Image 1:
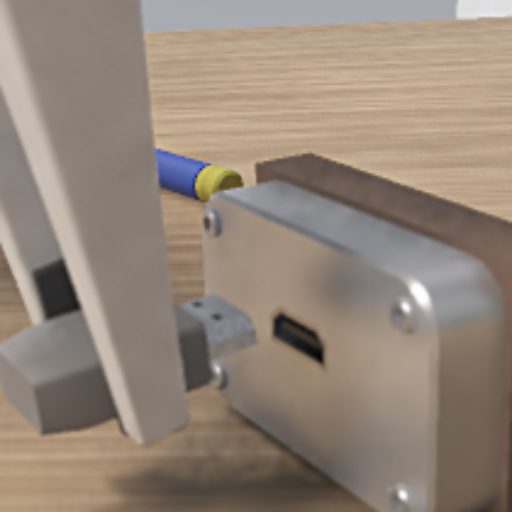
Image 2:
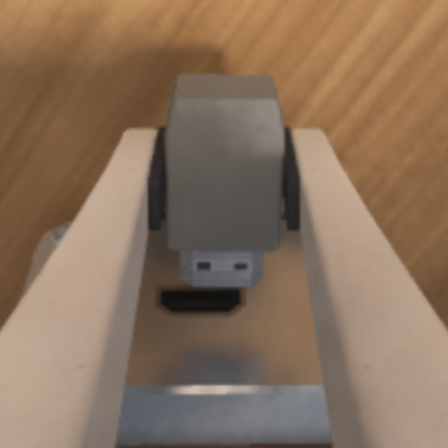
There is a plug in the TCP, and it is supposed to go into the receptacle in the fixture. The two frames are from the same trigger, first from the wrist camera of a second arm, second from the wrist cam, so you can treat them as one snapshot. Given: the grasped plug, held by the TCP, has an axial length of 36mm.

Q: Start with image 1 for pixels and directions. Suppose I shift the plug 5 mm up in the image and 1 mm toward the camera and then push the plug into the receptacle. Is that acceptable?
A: Not yet. That move goes the wrong way. Swing the plug's back end 5° up in the image and 3° toward the camera, pivoting on its tip. Move the plug 5 mm down in the image and 1 mm toward the camera. Then slide it straight in.
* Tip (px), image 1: (232, 315)
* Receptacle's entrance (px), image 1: (298, 336)
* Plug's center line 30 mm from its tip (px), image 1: (54, 377)
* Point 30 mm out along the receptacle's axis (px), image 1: (124, 380)
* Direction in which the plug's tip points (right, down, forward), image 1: [0.89, -0.29, 0.36]
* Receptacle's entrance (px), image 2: (200, 300)
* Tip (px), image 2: (221, 278)
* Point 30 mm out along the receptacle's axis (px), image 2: (200, 162)
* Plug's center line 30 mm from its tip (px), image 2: (224, 119)
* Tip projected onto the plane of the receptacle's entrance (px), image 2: (221, 320)
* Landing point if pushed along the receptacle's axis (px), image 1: (284, 303)
